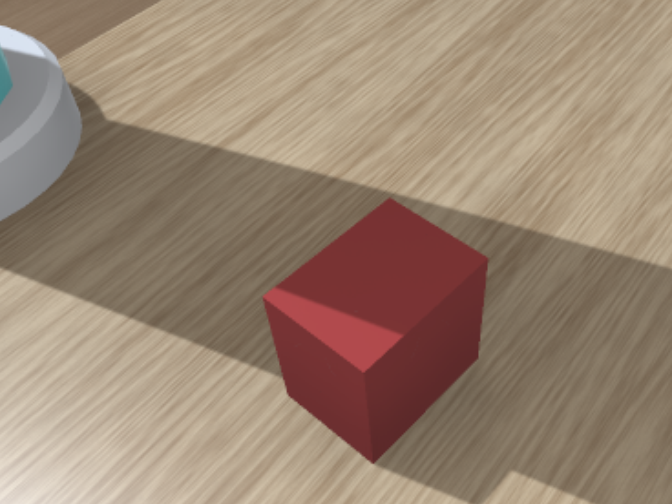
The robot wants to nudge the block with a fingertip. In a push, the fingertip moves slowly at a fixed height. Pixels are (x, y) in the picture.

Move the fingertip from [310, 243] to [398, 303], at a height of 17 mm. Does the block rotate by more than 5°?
Yes.
